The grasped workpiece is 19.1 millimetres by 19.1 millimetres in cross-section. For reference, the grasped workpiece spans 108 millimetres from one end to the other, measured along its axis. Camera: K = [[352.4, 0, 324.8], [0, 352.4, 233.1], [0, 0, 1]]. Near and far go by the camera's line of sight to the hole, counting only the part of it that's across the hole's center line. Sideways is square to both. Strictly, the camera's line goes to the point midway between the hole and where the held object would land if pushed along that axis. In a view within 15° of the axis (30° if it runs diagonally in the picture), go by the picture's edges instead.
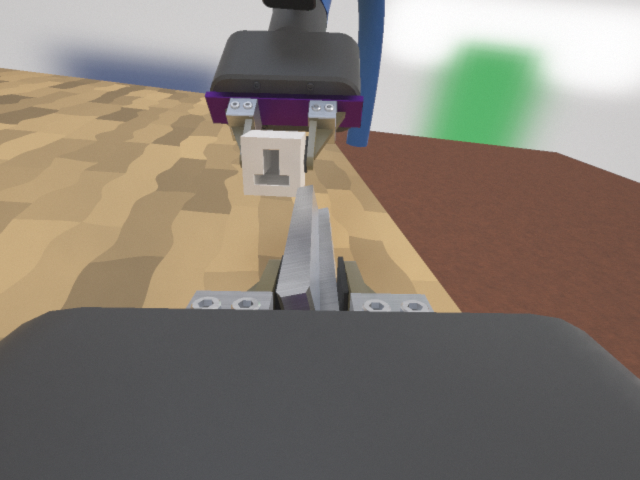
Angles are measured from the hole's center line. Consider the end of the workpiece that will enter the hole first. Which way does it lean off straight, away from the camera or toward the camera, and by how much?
Away from the camera, 4°

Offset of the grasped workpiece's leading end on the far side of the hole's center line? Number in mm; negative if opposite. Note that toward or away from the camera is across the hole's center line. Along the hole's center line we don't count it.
5.3

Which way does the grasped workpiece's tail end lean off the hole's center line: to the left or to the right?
Right

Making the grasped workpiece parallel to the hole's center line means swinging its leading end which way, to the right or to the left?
Right

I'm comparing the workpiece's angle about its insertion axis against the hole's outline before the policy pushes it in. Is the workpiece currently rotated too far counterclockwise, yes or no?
Yes.

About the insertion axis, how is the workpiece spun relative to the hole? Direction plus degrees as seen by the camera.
CCW 13°

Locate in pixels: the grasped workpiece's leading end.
(309, 202)

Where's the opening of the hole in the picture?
(271, 167)

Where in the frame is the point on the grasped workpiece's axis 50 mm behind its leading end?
(306, 237)

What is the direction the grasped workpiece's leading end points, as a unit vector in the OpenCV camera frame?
[-0.02, -0.36, 0.93]

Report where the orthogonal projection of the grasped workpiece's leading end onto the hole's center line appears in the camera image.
(268, 171)

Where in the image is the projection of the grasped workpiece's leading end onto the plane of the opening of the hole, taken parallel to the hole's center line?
(310, 197)

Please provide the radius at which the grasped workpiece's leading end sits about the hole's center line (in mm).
26.8 mm
